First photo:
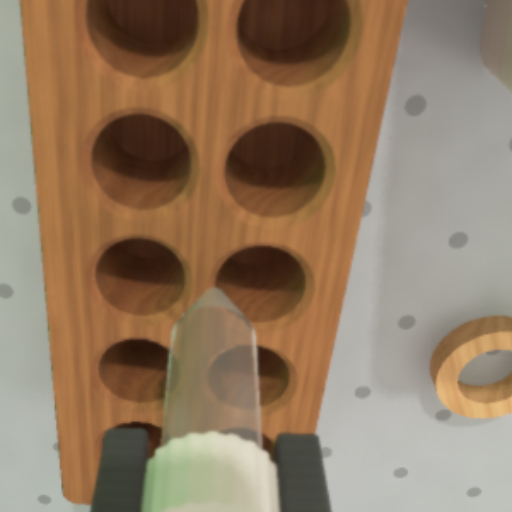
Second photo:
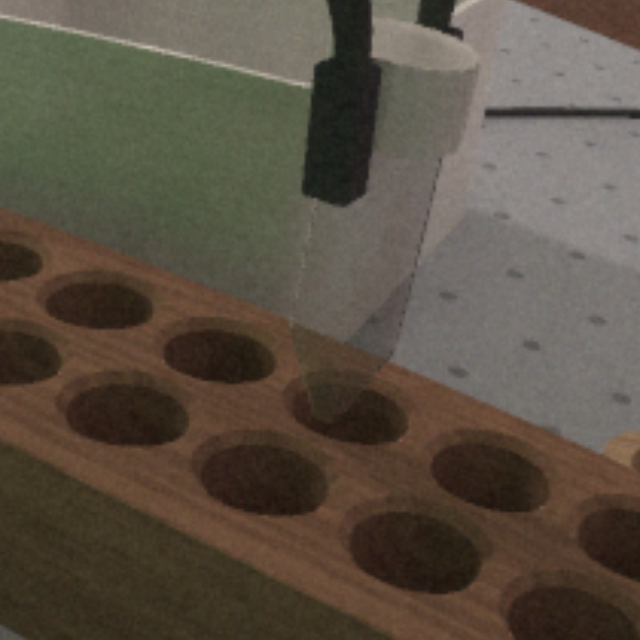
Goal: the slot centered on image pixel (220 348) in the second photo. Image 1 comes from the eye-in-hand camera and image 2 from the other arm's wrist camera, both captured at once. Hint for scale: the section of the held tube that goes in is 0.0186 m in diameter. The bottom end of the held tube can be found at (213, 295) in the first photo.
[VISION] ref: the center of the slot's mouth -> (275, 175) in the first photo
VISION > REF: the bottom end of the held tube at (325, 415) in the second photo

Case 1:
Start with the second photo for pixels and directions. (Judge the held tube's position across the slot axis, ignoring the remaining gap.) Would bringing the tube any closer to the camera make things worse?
Yes
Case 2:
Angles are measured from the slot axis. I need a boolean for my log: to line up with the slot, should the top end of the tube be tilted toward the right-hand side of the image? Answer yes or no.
no
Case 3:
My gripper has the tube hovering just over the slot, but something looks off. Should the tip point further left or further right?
Further right.
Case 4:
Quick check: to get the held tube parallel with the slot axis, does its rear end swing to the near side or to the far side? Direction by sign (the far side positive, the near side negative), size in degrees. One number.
1
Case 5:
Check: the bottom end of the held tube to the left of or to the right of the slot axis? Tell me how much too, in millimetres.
20.8 mm right
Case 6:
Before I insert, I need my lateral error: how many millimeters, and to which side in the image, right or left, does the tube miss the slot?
20.8 mm, right
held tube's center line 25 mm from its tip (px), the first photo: (212, 365)
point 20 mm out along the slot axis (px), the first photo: (282, 217)
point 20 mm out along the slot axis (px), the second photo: (231, 255)
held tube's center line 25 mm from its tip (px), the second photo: (353, 292)
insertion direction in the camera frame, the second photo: [-0.06, 0.77, 0.64]
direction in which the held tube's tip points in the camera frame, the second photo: [-0.10, 0.75, 0.66]
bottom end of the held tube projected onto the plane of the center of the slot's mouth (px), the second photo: (323, 430)
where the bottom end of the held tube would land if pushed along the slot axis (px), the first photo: (214, 288)
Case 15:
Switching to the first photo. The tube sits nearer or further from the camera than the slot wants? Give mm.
Further, 27.7 mm.
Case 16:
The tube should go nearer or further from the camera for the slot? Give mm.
Nearer, 27.7 mm.
